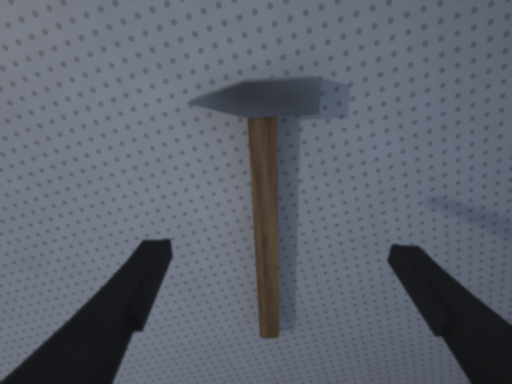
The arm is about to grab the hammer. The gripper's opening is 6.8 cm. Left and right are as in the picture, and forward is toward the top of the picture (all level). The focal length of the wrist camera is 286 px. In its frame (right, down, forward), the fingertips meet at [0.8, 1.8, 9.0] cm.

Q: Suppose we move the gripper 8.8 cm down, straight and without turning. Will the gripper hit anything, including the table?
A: No

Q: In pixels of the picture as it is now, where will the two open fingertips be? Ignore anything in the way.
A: [210, 155] and [326, 158]

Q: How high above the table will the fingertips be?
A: 4.6 cm
